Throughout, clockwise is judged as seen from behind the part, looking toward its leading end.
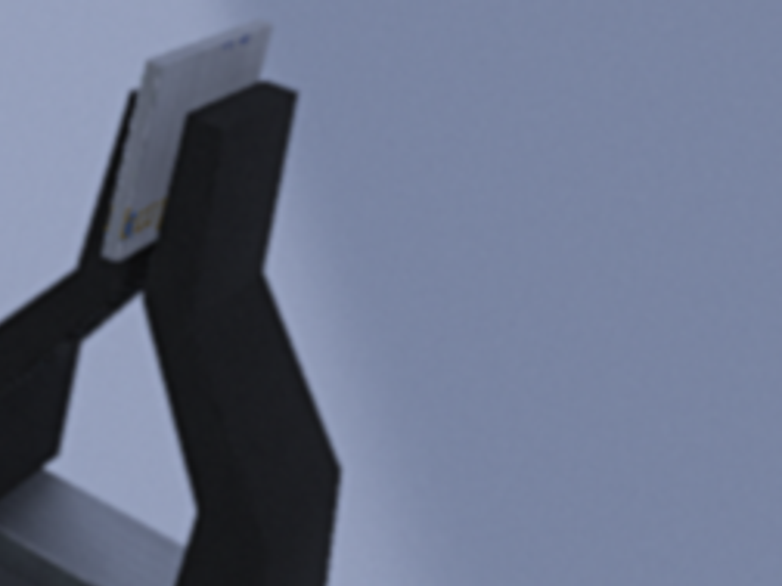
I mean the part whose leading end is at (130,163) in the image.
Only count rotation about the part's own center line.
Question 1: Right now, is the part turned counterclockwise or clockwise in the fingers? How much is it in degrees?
0 degrees
